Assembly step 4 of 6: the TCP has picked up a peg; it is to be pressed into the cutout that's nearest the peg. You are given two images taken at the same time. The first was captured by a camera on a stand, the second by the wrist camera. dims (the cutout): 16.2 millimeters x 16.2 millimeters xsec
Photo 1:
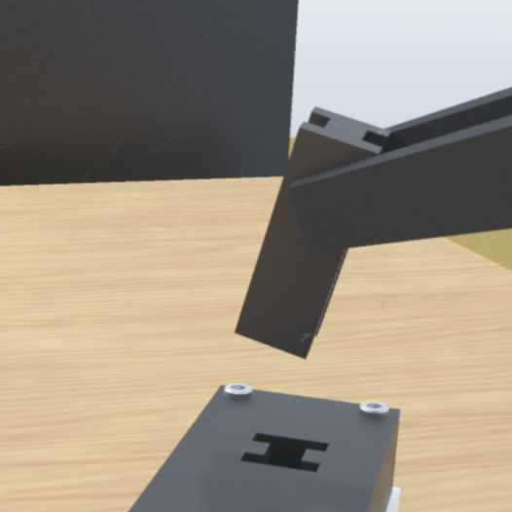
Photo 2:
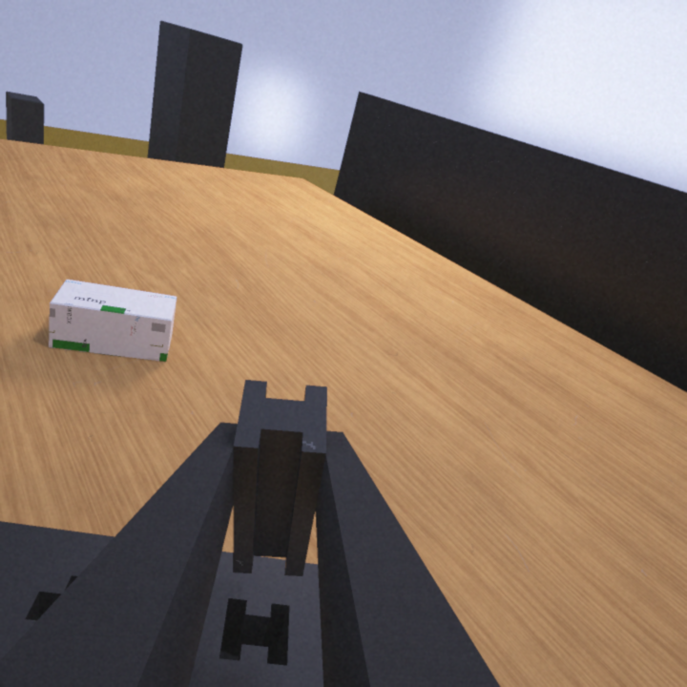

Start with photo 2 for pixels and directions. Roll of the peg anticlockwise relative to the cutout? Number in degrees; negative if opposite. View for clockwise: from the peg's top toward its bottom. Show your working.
Across its bottom, its midline runs from (237, 539) to (304, 543)
Matched to the cutout, that would run from (237, 539) to (304, 544)
So it's rolled about 0°
So: 0
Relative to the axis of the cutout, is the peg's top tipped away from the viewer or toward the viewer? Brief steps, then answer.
Bottom at (271, 541)
30 mm back along its center line: (278, 465)
If it were straight, that would be at (298, 439)
The difference has a component of 25.3 px toward the viewer
At about 3.12 px/mm, that's 25.3 / 3.12 = 8.1 mm
Its top leans asin(8.1 / 30) = 16° that way, so its bottom points away from the viewer
So: toward
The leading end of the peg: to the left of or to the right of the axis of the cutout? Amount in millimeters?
left, 2.2 mm
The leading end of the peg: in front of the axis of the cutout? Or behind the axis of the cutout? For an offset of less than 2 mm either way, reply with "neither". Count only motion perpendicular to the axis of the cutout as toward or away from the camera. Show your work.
Photo 2: bottom at (271, 541), cutout at (256, 630)
Photo 1: bottom at (277, 330), cutout at (285, 451)
Let g be the gap along the axis, d the offset away from photo 2's camera, and s the offset to the right in photo 2
s ≈ -2.2 mm
In photo 2 it looks 18.1 mm out along the axis: 0.58 g + 0.81 d + 0.01 s = 18.1
In photo 1 it looks 24.7 mm out along the axis: 0.92 g + 0.13 d + 0.38 s = 24.7
Solving: g = 27.4 mm, d = 2.8 mm
So: behind
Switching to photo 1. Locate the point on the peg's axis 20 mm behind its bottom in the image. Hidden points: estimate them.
(306, 245)
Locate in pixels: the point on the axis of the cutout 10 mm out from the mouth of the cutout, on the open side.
(288, 408)
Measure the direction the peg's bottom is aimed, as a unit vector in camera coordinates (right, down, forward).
[-0.21, 0.85, 0.49]
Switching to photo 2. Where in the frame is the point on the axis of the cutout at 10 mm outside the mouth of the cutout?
(264, 603)
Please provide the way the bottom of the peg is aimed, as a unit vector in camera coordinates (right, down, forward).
[-0.14, 0.74, 0.66]
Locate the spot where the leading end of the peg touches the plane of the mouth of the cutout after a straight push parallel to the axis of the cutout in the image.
(250, 618)
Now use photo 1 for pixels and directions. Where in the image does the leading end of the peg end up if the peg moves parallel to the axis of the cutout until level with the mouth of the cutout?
(270, 453)
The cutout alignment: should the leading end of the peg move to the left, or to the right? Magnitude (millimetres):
right, 3.2 mm
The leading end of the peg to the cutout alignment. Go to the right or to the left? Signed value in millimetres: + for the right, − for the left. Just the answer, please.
3.2
